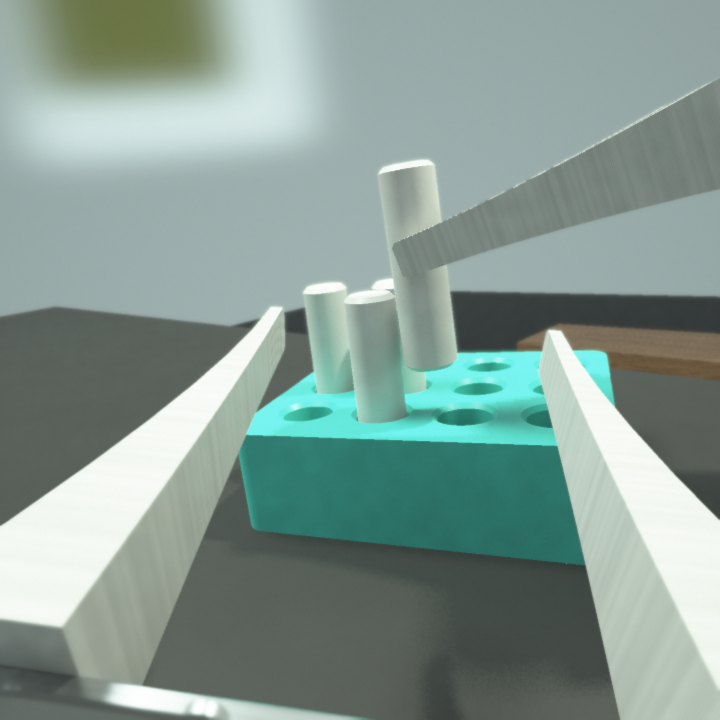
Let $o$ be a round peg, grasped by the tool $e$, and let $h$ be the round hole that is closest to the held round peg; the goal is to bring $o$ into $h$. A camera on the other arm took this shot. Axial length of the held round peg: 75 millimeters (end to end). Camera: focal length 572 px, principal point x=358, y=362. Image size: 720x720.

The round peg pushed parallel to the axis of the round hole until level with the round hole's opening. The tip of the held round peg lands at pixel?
x=436, y=415
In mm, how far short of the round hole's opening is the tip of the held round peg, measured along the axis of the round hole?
20.6 mm
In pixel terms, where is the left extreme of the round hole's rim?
x=436, y=415
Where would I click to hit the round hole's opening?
x=464, y=413
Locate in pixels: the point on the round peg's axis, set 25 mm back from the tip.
x=423, y=302
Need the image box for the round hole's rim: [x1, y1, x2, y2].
[436, 403, 493, 423]
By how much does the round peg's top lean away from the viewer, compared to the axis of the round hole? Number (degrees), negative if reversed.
0
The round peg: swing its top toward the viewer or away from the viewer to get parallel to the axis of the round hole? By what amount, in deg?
0°
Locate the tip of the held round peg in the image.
x=431, y=365
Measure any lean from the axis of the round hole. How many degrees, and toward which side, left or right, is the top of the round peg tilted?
3 degrees, left
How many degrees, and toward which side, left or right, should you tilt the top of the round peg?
3 degrees, right
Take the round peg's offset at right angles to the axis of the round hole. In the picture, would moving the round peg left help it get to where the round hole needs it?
No
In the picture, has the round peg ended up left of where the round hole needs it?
Yes
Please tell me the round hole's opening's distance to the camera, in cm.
23.0 cm
